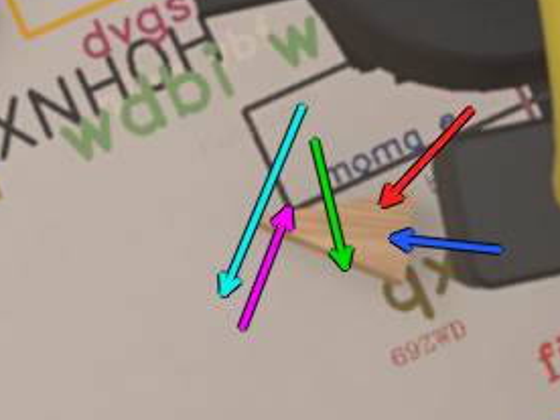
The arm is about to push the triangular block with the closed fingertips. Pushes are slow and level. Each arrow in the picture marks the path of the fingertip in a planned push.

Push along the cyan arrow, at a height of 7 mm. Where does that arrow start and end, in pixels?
From (302, 107) to (223, 293)

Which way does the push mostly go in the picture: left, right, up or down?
down

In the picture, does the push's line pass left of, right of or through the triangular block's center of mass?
Left of it

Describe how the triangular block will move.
It slides, and turns counterclockwise by about 35° (seen from above).
